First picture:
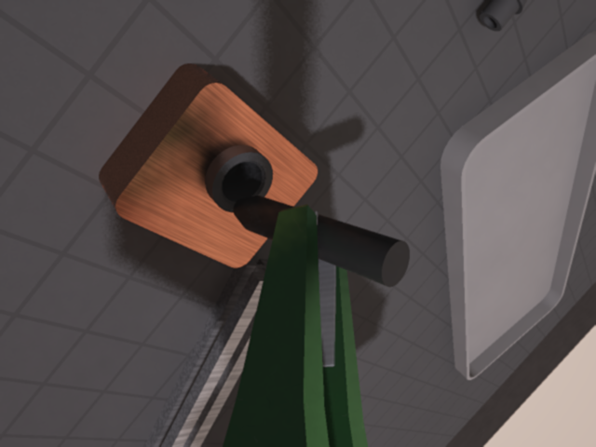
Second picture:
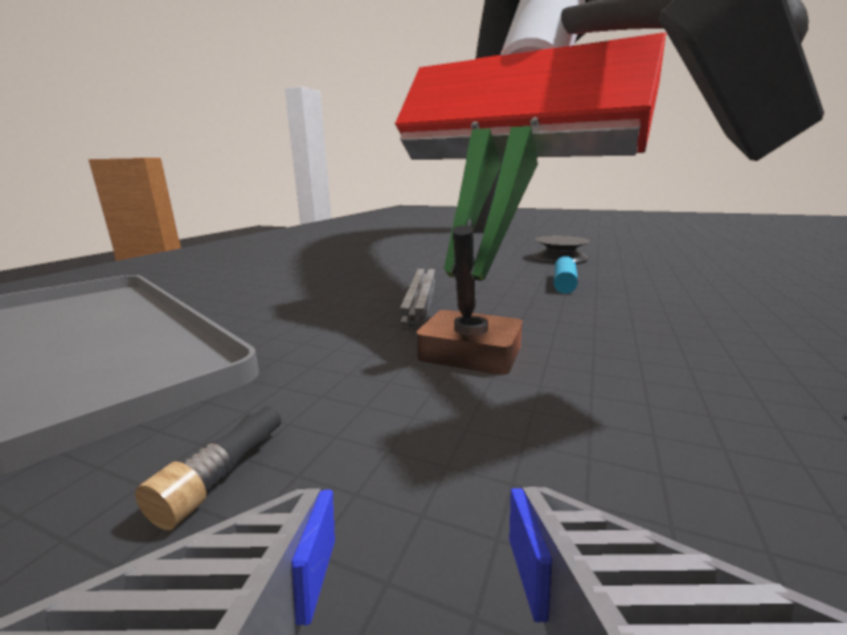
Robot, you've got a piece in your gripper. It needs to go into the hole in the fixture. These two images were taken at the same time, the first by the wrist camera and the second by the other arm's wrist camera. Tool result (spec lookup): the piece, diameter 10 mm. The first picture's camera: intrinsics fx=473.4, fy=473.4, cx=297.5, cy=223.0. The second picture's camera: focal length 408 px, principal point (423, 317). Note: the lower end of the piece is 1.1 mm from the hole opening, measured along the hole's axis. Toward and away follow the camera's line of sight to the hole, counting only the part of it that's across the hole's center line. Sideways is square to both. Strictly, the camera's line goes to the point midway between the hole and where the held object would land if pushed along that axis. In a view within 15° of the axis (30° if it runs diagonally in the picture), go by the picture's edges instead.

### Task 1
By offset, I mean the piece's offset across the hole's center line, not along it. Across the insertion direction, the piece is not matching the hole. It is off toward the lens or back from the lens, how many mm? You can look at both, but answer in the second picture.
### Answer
Back from the lens, 6.9 mm.
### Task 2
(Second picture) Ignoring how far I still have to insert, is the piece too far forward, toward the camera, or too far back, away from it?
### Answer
It's too far back.
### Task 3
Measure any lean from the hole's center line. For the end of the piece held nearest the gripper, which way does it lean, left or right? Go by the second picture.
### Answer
left
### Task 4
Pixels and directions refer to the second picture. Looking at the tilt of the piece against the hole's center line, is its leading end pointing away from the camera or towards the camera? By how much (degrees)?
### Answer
18° away
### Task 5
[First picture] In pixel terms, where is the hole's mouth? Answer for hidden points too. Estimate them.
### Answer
(243, 183)
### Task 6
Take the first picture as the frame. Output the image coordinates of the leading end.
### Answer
(241, 208)
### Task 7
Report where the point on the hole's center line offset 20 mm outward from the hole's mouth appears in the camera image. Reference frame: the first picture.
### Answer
(281, 221)
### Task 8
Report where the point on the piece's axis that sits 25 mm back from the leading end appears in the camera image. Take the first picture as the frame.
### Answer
(304, 231)
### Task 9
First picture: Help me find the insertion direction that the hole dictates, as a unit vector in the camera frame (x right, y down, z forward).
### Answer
[-0.54, -0.52, 0.66]
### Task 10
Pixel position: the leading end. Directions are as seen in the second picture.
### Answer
(466, 314)
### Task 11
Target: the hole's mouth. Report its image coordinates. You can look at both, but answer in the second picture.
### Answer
(471, 321)
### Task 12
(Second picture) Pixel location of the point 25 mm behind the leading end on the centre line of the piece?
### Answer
(465, 276)
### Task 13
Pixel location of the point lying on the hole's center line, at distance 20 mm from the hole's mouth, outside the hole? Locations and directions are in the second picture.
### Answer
(472, 285)
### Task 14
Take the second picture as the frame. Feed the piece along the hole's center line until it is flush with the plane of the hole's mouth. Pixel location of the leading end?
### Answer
(466, 316)
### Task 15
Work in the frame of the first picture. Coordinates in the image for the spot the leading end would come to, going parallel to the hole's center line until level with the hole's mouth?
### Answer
(239, 206)
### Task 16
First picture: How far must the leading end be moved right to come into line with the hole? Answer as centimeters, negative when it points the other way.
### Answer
0.53
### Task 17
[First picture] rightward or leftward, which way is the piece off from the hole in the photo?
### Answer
leftward
